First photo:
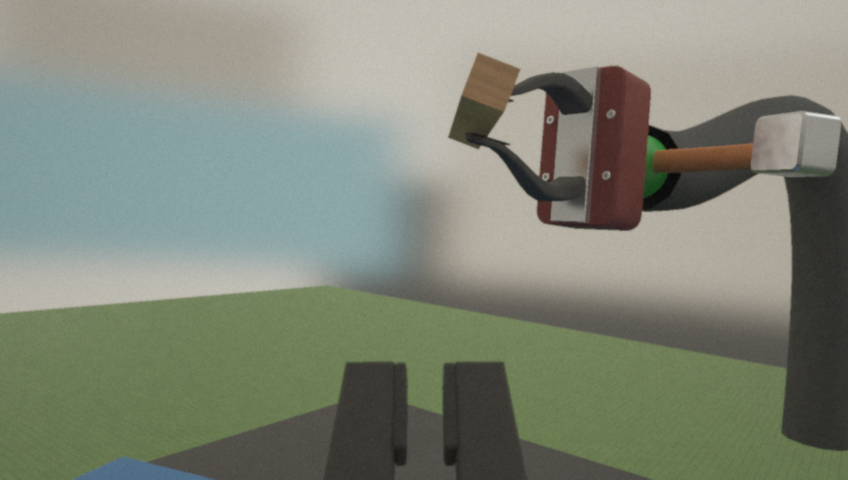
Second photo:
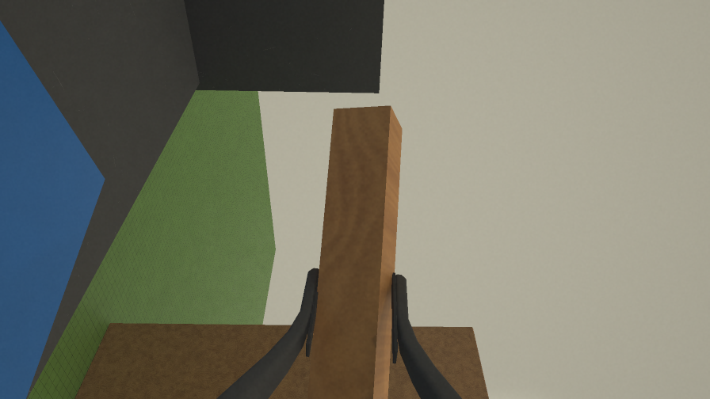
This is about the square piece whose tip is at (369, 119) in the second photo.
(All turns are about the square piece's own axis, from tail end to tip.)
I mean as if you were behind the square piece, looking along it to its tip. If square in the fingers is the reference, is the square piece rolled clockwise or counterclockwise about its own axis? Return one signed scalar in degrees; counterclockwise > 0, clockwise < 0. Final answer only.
16.4
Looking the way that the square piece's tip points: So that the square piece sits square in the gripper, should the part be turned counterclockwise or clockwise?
clockwise
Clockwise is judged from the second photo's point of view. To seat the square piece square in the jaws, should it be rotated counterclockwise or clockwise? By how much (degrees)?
clockwise, 16.4°
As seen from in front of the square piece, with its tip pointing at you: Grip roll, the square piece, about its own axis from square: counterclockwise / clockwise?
clockwise
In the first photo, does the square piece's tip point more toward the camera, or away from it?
toward
